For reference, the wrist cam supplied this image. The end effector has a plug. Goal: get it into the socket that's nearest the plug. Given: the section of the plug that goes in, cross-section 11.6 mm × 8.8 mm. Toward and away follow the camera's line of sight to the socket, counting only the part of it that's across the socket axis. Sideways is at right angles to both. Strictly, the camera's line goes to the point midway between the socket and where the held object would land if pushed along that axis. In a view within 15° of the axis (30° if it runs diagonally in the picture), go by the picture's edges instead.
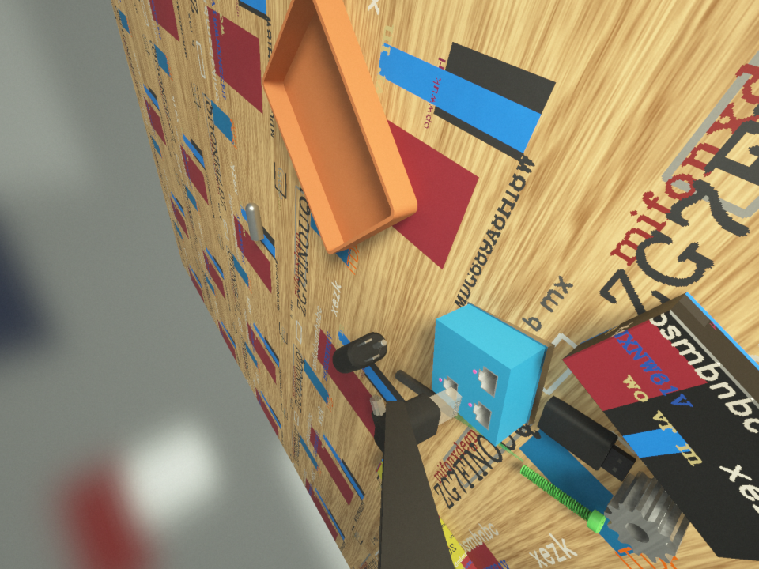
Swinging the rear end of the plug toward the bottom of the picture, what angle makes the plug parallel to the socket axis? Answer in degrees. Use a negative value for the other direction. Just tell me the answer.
4
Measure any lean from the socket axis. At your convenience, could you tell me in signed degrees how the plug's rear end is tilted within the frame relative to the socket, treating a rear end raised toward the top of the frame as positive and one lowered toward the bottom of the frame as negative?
+4°
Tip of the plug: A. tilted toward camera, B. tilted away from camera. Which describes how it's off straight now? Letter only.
B
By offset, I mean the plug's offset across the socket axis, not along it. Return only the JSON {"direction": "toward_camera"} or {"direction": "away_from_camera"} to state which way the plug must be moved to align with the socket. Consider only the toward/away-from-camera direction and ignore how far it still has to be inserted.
{"direction": "toward_camera"}
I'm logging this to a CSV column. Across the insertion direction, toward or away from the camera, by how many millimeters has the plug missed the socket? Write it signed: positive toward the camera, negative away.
-2.1
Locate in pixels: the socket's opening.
[488, 381]
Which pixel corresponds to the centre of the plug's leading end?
[454, 400]
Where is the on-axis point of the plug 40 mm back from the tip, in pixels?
[381, 438]
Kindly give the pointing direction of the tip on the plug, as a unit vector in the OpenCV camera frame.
[0.83, -0.19, 0.52]
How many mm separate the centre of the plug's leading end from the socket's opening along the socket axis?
20.4 mm
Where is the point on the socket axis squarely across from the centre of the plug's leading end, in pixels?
[458, 401]
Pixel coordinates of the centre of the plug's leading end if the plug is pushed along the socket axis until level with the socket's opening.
[485, 381]
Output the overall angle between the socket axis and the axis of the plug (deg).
6 degrees
